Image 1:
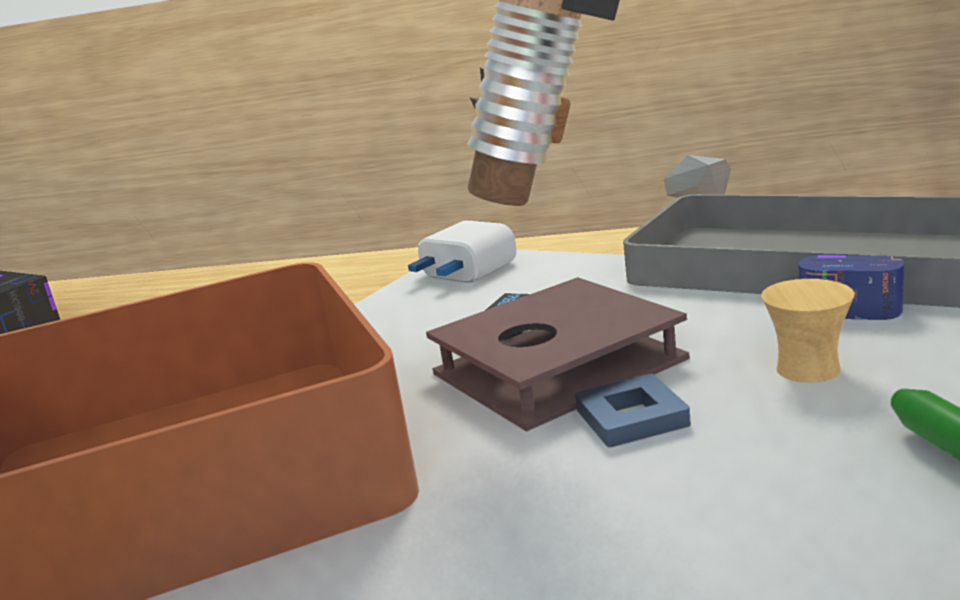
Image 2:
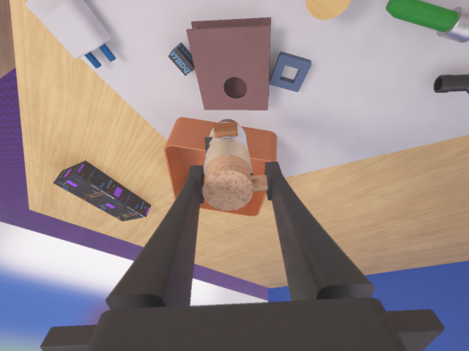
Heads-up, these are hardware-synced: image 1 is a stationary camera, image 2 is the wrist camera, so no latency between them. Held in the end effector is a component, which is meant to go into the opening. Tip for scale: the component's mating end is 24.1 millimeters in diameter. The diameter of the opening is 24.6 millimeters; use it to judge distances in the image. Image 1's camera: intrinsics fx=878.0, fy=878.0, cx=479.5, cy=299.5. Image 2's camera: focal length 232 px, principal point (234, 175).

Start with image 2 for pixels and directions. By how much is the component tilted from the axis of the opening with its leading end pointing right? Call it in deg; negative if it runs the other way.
-5
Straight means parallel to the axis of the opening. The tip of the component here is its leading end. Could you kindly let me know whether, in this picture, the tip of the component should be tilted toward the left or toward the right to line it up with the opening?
The tip should be tilted toward the right.
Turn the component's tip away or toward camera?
toward
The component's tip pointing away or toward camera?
away
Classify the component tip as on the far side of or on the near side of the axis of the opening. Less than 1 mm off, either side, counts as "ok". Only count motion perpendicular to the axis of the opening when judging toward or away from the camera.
Far side
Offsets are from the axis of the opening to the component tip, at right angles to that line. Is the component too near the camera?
No
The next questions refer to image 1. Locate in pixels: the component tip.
(497, 196)
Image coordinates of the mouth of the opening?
(527, 334)
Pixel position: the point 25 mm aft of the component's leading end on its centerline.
(511, 133)
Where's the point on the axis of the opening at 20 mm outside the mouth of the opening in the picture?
(521, 289)
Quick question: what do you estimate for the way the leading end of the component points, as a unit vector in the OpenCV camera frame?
[-0.21, 0.92, 0.33]
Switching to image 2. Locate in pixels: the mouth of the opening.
(235, 88)
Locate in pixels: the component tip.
(227, 131)
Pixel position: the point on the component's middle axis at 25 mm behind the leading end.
(227, 143)
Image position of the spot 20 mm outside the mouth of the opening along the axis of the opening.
(232, 99)
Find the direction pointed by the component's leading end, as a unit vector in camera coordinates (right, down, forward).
[-0.03, -0.56, 0.83]
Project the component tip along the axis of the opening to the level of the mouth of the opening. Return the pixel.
(236, 92)
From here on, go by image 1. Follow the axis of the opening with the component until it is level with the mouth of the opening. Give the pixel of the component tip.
(517, 339)
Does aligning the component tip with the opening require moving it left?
No
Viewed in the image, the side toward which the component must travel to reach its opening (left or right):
Right
